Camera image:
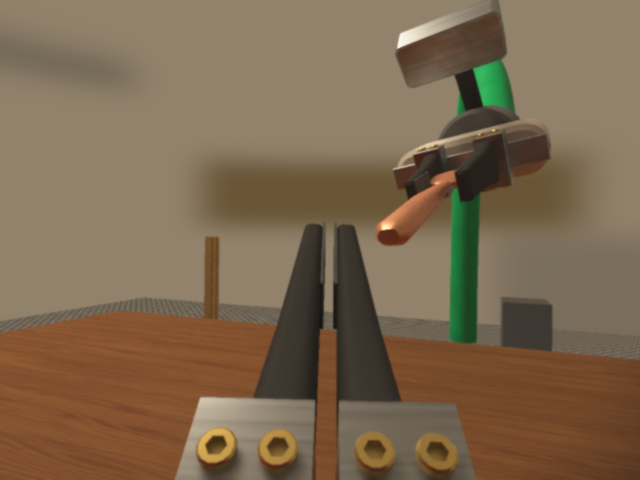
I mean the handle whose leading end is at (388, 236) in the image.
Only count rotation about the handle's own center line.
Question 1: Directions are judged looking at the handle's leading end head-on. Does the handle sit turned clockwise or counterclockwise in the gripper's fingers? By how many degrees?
3° clockwise
